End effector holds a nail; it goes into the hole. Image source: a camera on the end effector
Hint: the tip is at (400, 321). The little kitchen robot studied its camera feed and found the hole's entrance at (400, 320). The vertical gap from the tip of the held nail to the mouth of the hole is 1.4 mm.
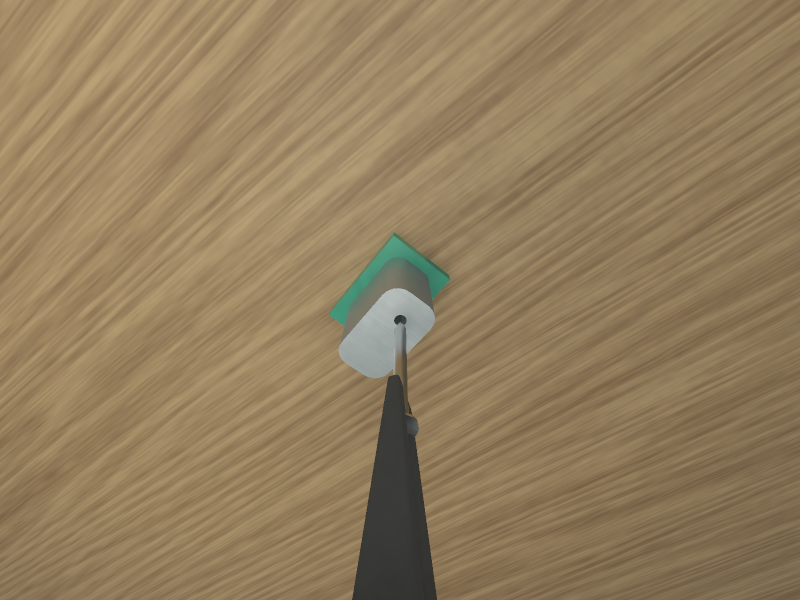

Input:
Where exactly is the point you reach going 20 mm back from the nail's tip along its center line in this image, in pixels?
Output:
(400, 342)
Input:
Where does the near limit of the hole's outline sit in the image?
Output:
(400, 314)
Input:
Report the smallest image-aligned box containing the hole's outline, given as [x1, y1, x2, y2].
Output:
[394, 314, 406, 325]
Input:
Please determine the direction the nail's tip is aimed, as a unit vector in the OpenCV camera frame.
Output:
[0.00, -0.42, 0.91]
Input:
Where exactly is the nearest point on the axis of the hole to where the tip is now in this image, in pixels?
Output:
(400, 321)
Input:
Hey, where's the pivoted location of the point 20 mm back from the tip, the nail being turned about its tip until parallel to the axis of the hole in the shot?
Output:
(400, 342)
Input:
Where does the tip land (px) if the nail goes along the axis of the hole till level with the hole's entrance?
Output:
(400, 320)
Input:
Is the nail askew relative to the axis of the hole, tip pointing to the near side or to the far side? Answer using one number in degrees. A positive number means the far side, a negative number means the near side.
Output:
0
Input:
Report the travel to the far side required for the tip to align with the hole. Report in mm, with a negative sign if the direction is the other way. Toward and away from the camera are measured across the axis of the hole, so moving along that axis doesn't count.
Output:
0.0
